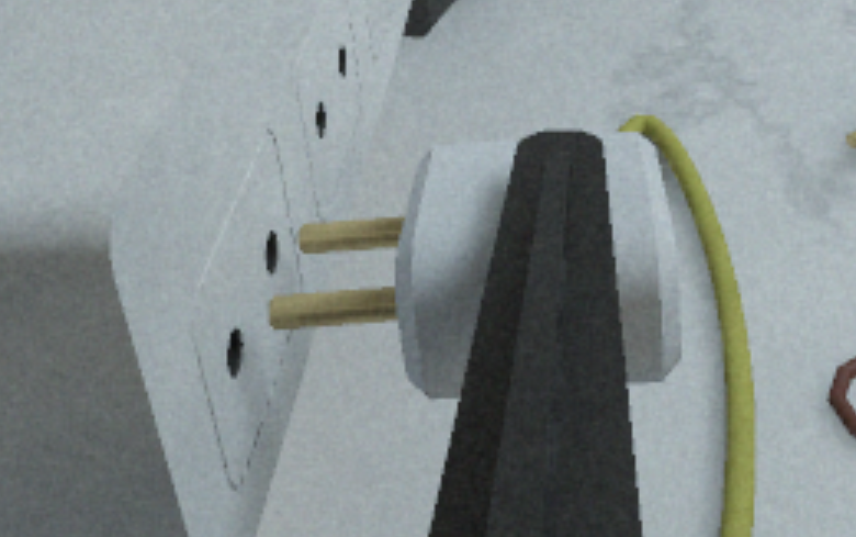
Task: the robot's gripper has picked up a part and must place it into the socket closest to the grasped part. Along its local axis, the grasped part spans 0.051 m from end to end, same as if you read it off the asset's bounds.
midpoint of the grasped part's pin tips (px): (287, 274)
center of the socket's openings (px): (254, 300)
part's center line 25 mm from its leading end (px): (473, 260)
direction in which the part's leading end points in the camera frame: [-1.00, 0.07, -0.03]
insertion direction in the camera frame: [-1.00, 0.02, -0.01]
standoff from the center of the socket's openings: 2.9 mm
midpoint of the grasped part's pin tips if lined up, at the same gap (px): (277, 299)
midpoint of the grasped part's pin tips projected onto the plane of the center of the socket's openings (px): (265, 274)
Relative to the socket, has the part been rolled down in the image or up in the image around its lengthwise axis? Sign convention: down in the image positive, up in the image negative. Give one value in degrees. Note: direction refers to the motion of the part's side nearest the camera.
-10
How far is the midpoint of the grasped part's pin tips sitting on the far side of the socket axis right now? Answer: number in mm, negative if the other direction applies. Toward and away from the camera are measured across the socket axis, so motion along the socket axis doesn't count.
4.3
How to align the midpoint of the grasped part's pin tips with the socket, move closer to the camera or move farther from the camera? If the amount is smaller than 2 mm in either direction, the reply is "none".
closer
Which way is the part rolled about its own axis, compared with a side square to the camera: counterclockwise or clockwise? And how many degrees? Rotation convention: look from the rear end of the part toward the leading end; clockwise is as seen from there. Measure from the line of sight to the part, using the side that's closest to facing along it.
30° counterclockwise
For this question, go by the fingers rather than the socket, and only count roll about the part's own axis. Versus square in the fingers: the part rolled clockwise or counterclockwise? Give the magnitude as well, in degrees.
0°
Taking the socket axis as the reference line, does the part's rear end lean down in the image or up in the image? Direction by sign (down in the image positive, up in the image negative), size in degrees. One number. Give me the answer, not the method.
-3
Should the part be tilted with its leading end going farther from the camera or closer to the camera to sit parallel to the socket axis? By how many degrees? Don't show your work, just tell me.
1° farther
